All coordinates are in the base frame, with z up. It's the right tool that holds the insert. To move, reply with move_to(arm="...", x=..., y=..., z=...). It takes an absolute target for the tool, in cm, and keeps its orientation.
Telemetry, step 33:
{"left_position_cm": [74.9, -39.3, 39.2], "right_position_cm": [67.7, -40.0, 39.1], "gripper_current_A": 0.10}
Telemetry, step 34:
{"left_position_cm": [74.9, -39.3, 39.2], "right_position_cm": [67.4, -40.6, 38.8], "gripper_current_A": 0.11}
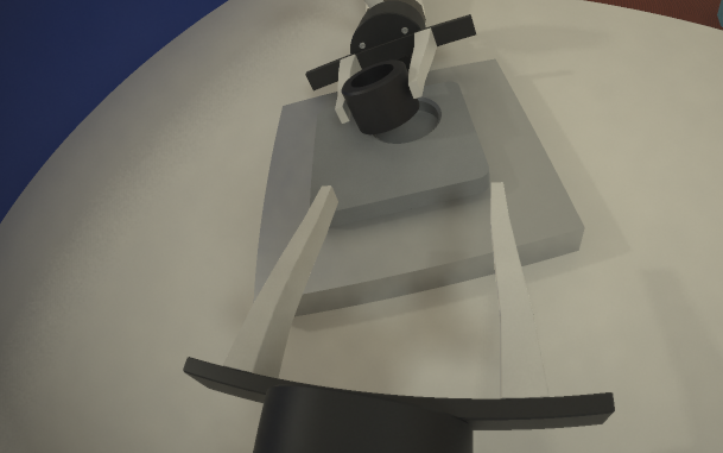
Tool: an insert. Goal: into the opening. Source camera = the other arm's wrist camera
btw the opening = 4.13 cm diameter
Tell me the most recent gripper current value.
0.11 A
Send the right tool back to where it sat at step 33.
move_to(arm="right", x=67.7, y=-40.0, z=39.1)
